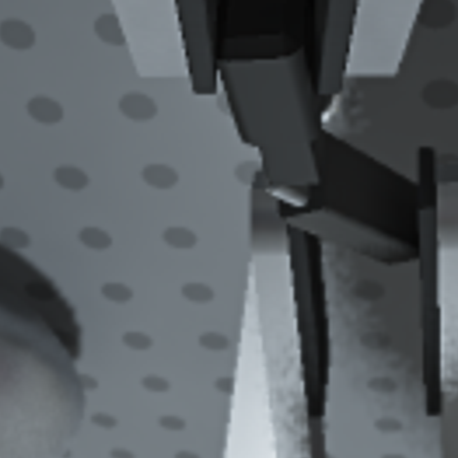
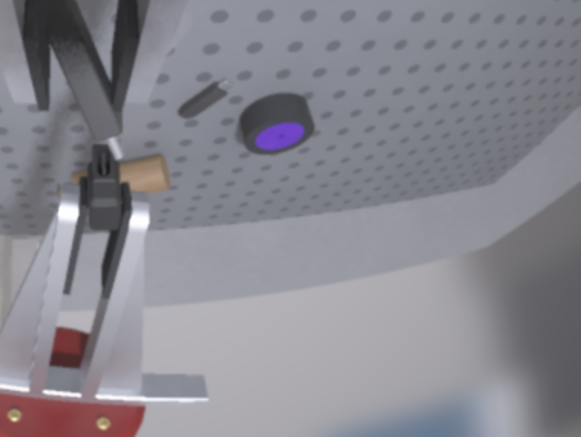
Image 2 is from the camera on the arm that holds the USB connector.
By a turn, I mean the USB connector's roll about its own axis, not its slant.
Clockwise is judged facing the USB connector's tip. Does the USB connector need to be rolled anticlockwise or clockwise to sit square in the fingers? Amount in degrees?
clockwise, 4.3°
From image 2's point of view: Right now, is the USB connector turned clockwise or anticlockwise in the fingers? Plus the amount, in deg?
clockwise, 4.3°
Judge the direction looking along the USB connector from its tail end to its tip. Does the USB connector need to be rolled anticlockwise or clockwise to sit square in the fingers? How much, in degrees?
anticlockwise, 4.3°
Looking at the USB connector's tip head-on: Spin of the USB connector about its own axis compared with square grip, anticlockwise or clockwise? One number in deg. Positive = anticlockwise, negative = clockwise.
4.3
